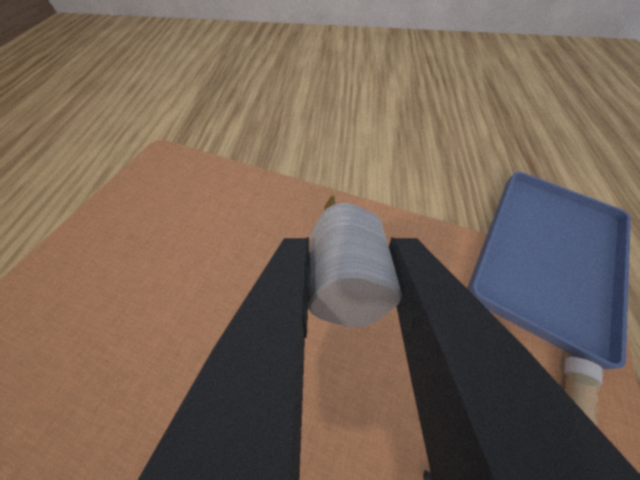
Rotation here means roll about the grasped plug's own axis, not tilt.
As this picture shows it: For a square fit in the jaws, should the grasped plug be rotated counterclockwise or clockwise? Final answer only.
counterclockwise
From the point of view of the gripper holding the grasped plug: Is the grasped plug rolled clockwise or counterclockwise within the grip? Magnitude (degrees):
27° clockwise
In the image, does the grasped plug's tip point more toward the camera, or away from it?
away
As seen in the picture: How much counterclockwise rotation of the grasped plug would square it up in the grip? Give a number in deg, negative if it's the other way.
27
